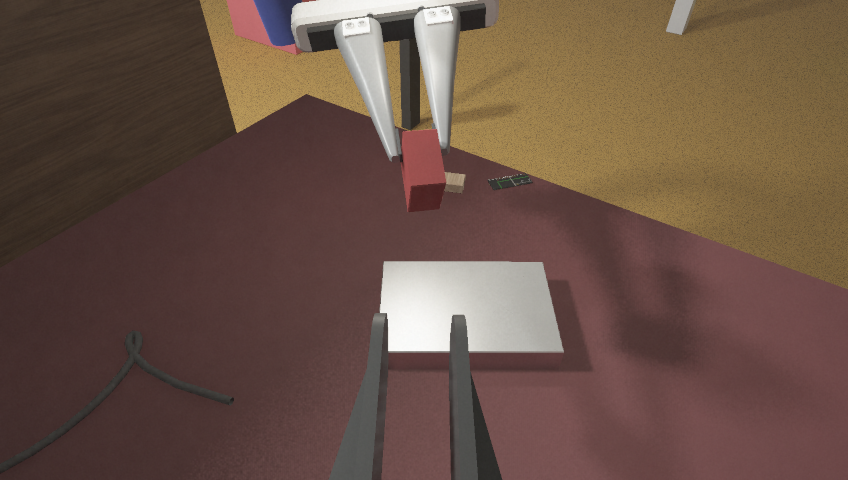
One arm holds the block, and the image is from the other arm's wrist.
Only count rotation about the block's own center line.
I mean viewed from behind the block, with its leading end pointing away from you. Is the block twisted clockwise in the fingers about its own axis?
No
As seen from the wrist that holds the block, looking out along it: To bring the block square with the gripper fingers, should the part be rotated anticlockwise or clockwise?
Clockwise
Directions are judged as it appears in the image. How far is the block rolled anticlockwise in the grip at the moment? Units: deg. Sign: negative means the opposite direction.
-7
